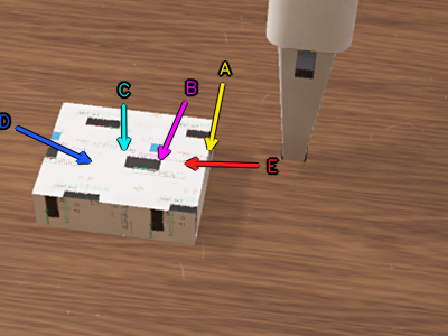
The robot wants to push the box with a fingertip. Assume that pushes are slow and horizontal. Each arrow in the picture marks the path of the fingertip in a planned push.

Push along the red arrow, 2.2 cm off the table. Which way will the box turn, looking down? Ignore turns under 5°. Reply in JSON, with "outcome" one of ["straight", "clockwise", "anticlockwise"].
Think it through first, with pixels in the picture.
The push goes from (257, 165) to (187, 163).
In the picture, it goes mostly left.
The center of mass is at (127, 171). Projected to the push's height, it's at (126, 160).
The push's line passes through the center of mass.
Pushing left, through the center of mass, slides it with almost no turn.
Answer: {"outcome": "straight"}
